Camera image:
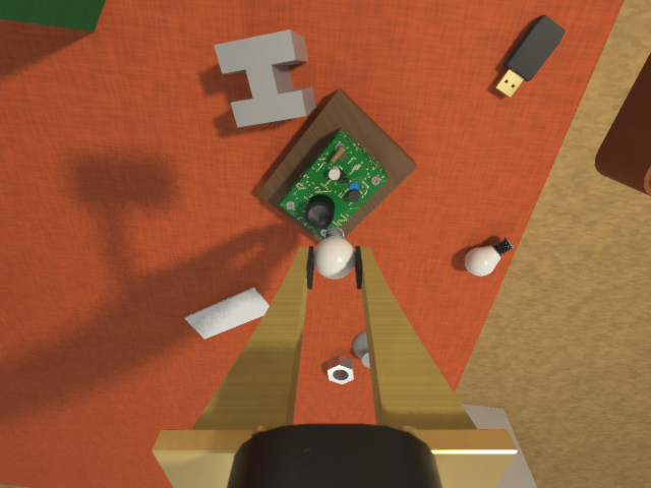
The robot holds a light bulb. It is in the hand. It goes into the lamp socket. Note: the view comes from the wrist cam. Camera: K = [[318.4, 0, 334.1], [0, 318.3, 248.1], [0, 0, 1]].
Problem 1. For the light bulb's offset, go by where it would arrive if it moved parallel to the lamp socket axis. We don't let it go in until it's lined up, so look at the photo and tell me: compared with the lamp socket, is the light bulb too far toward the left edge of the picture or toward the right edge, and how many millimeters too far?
Toward the right edge, 11.6 mm
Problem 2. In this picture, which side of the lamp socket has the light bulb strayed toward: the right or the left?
It has strayed toward the right.
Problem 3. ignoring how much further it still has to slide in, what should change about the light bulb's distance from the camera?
make it closer
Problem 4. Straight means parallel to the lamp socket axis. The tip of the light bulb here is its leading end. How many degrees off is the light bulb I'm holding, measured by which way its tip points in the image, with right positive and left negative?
-4.1°
